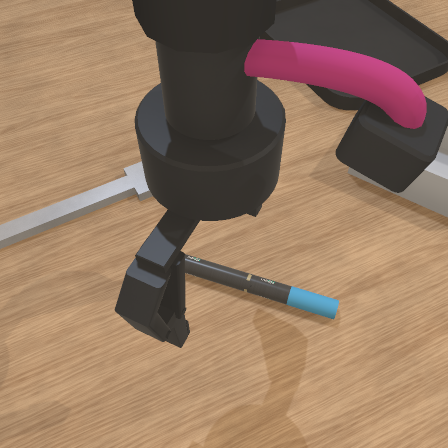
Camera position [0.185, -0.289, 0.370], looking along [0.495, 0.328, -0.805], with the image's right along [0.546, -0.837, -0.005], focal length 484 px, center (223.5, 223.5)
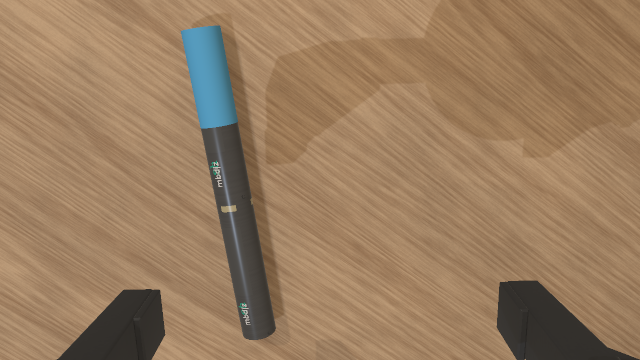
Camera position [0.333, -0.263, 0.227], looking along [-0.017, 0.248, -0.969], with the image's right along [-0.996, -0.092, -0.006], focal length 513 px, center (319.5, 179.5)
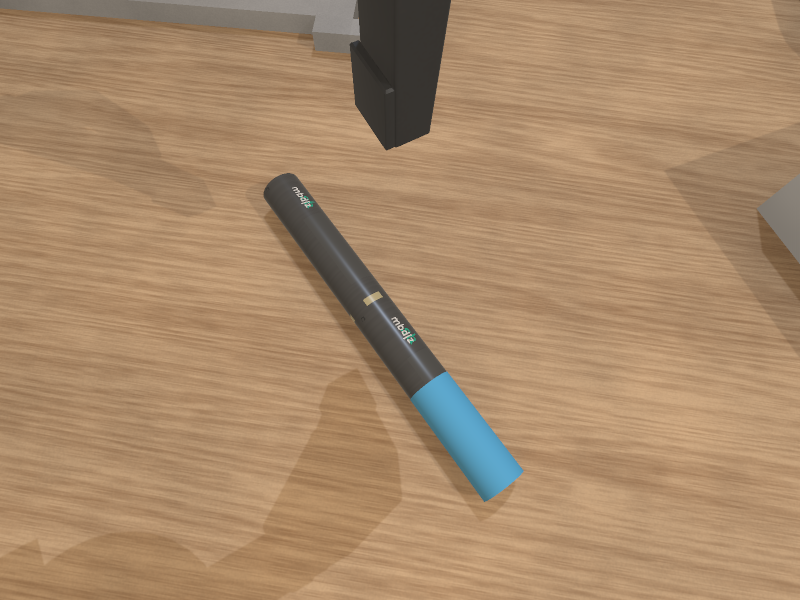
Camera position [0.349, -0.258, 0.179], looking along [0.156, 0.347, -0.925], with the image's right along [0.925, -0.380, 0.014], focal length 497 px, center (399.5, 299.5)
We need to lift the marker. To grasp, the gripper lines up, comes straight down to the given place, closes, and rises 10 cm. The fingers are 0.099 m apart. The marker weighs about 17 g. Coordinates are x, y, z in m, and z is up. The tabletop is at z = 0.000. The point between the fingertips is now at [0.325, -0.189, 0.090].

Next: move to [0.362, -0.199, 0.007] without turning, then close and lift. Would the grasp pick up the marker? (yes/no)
yes
